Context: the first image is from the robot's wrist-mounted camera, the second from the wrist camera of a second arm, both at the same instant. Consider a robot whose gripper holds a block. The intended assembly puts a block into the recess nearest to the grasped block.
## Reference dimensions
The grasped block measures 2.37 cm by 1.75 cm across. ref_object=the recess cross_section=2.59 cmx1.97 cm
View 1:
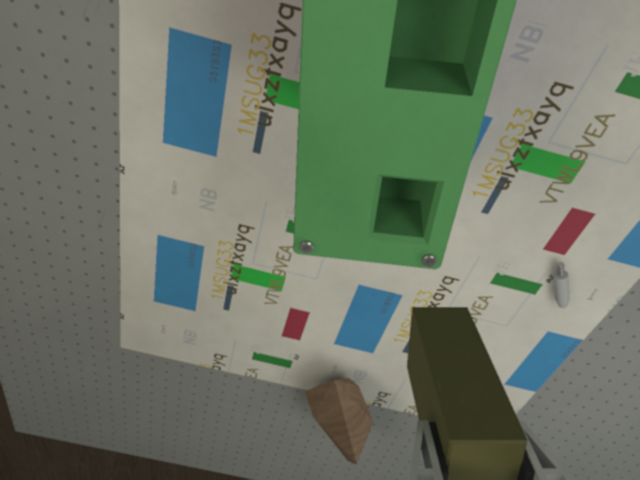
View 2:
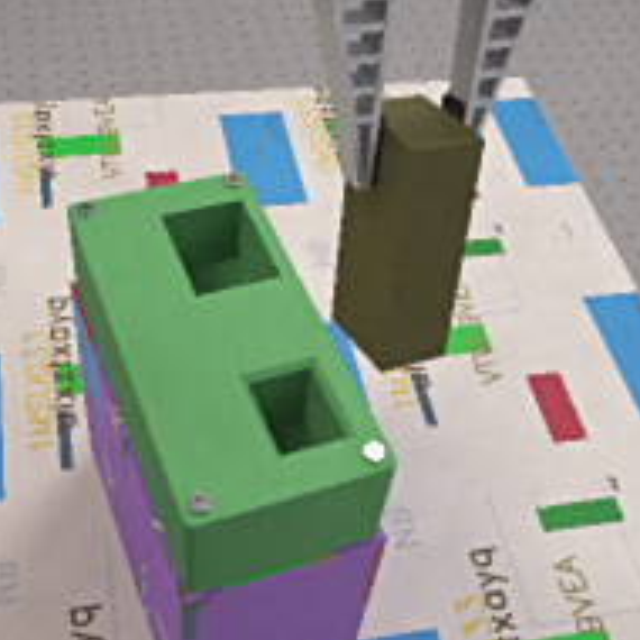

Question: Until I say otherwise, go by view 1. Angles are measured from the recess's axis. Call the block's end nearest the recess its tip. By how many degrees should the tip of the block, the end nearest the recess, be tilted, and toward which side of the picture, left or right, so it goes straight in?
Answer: 8° to the right
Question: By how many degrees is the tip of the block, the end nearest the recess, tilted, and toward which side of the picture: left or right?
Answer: 8° to the left
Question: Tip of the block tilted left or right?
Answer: Left
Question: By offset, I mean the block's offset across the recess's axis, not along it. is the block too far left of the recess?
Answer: no
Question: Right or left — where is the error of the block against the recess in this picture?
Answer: Right
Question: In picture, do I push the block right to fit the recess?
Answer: No
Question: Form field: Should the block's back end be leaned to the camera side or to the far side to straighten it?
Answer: The back end should be leaned 13° to the far side.
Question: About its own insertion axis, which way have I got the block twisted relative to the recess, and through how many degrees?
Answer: Counterclockwise, through 4 degrees.
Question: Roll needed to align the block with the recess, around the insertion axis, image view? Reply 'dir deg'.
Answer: cw 4
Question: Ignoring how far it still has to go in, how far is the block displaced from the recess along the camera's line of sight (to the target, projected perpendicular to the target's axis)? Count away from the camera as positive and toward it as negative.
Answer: +19.5 mm
